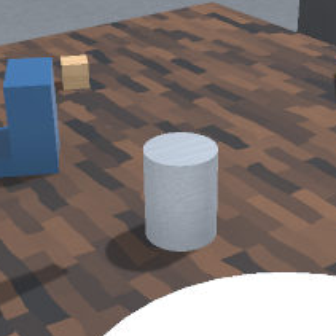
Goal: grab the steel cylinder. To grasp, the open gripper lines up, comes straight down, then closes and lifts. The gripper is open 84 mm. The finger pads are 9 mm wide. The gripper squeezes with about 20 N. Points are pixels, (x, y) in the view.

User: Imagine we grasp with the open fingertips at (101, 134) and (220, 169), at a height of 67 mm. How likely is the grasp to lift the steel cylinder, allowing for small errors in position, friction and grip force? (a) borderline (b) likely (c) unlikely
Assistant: c
